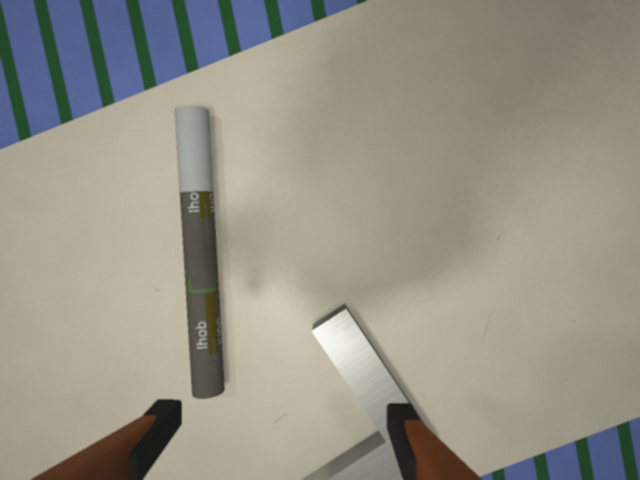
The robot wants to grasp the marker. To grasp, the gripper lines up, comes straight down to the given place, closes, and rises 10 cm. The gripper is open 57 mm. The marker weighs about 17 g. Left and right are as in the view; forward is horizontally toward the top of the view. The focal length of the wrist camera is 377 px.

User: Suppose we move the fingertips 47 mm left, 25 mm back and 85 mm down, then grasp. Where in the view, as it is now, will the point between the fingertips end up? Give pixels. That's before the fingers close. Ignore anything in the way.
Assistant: [208, 377]

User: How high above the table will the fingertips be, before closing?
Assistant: 7 mm

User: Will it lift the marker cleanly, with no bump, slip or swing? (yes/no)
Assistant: yes
